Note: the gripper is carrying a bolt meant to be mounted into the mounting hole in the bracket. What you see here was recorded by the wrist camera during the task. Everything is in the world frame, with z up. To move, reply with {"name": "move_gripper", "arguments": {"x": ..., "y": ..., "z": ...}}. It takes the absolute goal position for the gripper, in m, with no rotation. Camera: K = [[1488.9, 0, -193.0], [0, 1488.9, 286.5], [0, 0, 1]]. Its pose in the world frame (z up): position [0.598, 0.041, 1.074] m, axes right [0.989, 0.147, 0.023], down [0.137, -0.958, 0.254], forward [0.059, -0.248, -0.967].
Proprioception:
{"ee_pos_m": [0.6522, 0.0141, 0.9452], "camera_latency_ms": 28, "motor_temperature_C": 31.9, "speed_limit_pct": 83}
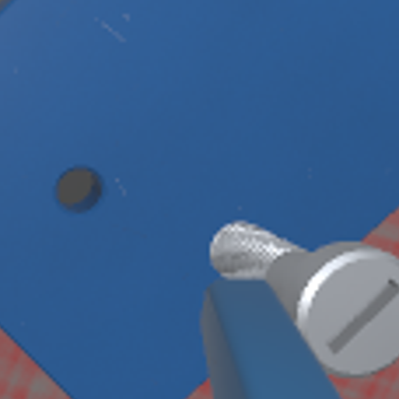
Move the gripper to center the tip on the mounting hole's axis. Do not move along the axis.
{"name": "move_gripper", "arguments": {"x": 0.6512, "y": 0.0067, "z": 0.9452}}
